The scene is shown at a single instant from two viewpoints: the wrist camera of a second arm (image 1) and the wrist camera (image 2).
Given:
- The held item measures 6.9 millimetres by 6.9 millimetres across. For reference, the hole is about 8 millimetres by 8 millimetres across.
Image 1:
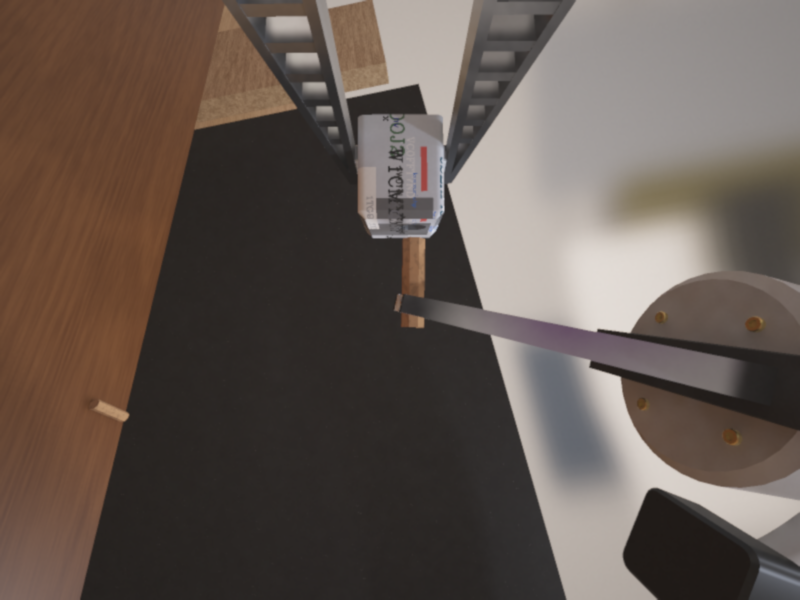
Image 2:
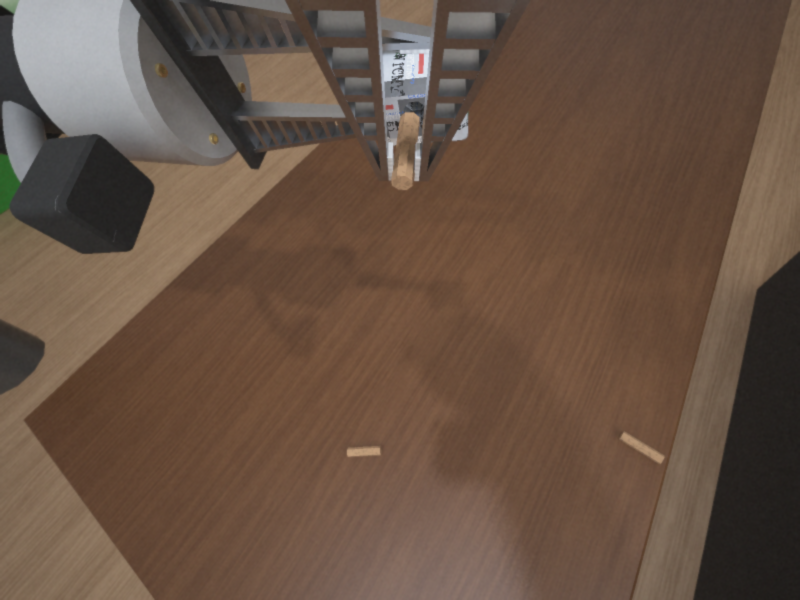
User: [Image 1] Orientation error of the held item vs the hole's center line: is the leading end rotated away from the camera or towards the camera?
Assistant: away
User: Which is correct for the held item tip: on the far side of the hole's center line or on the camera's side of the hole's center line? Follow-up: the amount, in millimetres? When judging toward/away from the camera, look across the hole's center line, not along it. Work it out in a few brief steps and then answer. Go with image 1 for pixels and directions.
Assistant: Image 1: leading end at x=413, y=239, hole at x=413, y=227
Image 2: leading end at x=409, y=120, hole at x=414, y=111
Let g be the gap along the axis, d the offset away from image 1's camera, and s the offset to the right in image 1
s ≈ 0.1 mm
In image 1 it looks 3.9 mm out along the axis: 0.98 g + 0.22 d = 3.9
In image 2 it looks -1.6 mm across the axis (right is positive): 0.98 d - 0.19 s = -1.6
Solving: g = 4.3 mm, d = -1.6 mm
=> camera's side, 1.6 mm
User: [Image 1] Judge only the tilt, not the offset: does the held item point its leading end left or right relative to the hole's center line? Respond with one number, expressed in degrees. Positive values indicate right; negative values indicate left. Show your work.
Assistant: Leading end at x=413, y=239
20 mm back along its center line: x=412, y=301
If it were straight, that would be at x=414, y=301
The difference has a component of 1.3 px left
At about 3.13 px/mm, that's 1.3 / 3.13 = 0.4 mm
Its rear end leans asin(0.4 / 20) = 1° that way, so its leading end points right
=> +1
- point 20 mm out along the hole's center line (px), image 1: x=413, y=288
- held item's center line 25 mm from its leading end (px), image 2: x=402, y=175
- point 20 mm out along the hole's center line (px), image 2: x=412, y=152
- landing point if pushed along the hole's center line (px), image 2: x=410, y=111
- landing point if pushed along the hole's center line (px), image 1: x=413, y=226
